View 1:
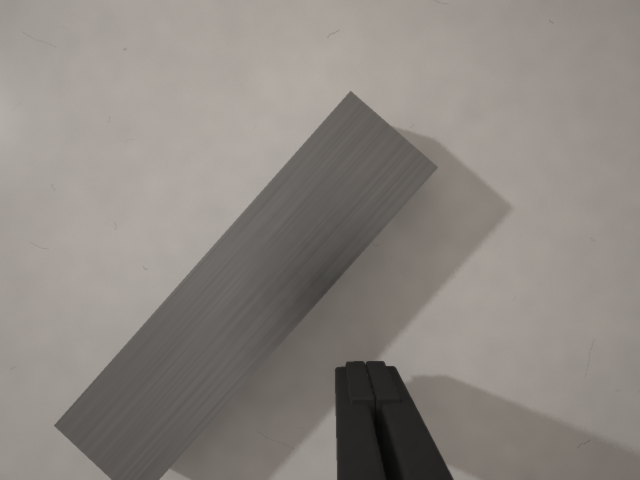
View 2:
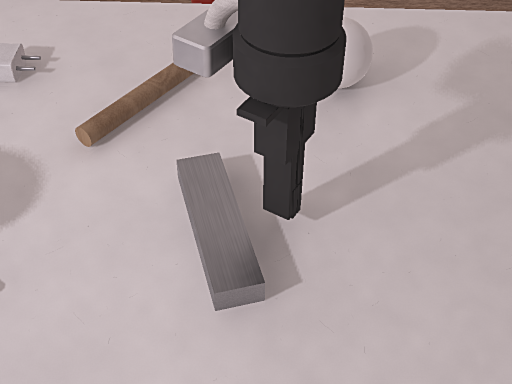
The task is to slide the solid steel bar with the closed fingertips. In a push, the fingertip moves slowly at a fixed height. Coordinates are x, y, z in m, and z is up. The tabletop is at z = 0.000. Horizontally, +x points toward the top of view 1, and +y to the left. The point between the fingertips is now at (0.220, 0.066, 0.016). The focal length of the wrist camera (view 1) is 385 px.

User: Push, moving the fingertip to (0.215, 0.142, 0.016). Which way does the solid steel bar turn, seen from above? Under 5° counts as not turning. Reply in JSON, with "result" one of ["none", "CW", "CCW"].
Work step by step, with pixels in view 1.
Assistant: The push goes from (366, 402) to (136, 413).
In view 1, it goes mostly left.
The center of mass is at (250, 293). Projected to the push's height, it's at (247, 296).
The push's line passes below the center of mass.
Pushing left, below the center of mass, turns it clockwise.
Answer: {"result": "CW"}

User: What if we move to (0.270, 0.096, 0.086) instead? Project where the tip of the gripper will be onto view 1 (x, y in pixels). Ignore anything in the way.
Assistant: (202, 254)

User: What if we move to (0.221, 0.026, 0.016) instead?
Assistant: (488, 401)

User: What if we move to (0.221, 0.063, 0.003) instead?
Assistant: (369, 385)

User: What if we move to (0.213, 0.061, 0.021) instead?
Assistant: (381, 432)
